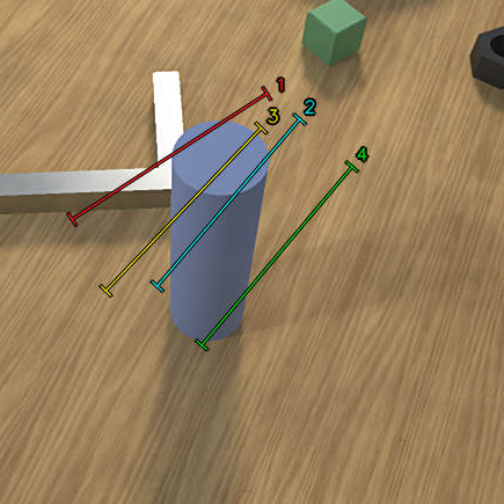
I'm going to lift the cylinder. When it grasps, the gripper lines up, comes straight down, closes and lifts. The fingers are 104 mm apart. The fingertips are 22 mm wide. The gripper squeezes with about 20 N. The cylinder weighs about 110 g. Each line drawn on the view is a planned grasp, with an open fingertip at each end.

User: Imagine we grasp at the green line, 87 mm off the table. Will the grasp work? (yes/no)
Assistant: no
